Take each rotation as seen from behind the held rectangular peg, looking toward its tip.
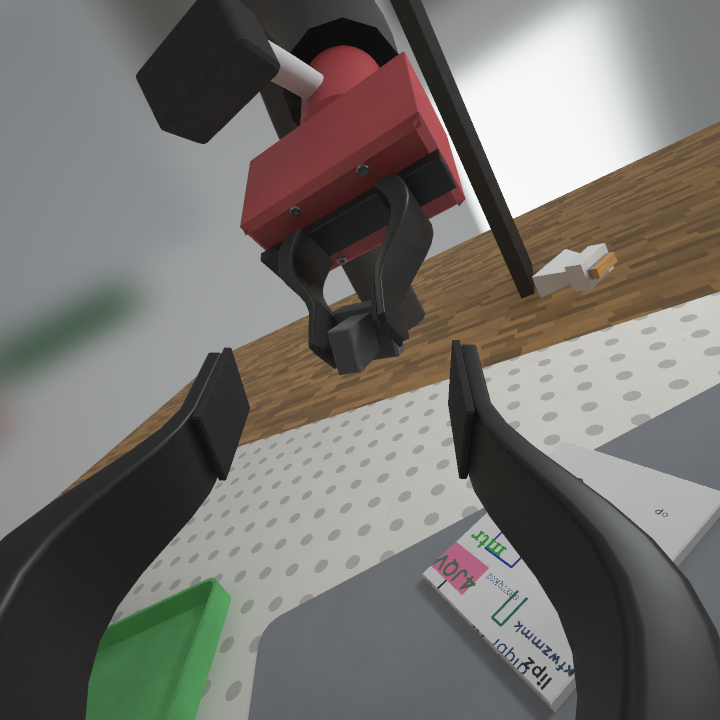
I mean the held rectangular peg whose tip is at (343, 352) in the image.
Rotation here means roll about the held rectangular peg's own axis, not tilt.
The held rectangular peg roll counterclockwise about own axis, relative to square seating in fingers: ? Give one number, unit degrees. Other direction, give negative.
+13
